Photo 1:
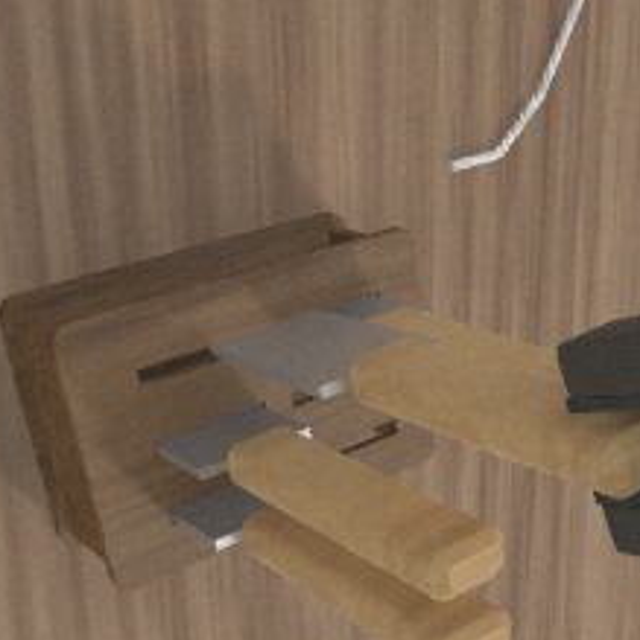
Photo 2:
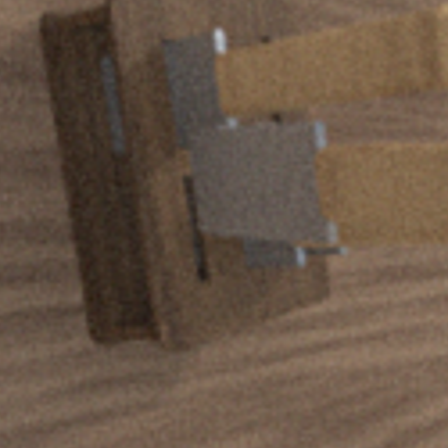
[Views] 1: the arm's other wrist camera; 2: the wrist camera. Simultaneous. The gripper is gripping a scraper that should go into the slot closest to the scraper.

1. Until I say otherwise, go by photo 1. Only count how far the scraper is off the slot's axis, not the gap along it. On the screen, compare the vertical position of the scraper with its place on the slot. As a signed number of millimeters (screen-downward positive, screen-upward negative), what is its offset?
-9.5 mm
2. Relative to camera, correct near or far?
Near
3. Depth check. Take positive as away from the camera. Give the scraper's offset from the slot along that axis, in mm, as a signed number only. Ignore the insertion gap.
+6.7
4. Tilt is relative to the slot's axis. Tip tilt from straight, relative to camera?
5° away from the camera.
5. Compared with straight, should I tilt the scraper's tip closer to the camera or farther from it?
Closer to the camera.
